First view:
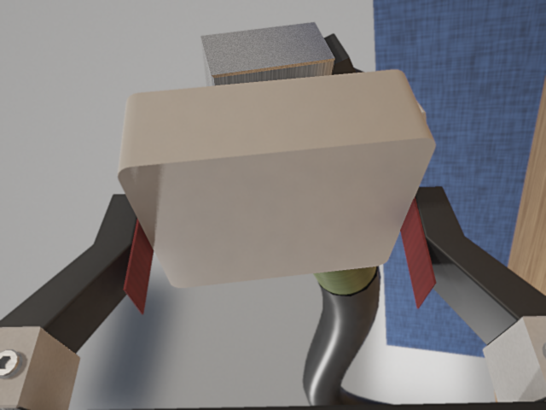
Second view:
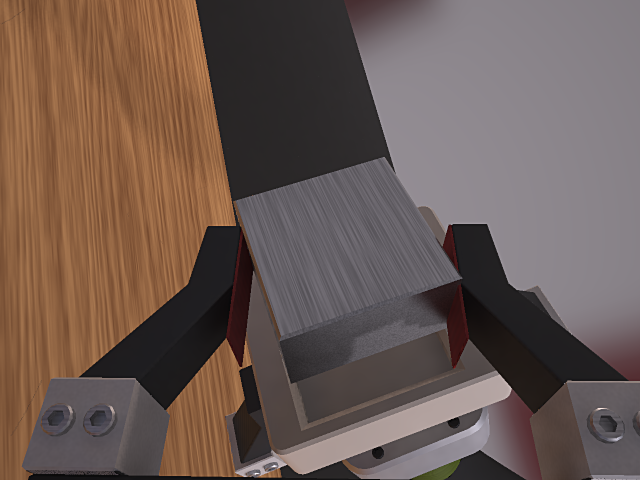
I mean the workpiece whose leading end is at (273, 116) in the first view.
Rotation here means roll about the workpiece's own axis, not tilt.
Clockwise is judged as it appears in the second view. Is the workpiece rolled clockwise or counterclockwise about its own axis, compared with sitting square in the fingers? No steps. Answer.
counterclockwise
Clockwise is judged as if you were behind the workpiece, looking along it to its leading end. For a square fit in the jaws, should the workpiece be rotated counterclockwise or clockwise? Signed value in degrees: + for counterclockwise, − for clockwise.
-21
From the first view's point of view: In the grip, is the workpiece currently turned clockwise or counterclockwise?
clockwise
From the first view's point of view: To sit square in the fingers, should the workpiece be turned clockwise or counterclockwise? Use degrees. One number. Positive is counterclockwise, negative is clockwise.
21
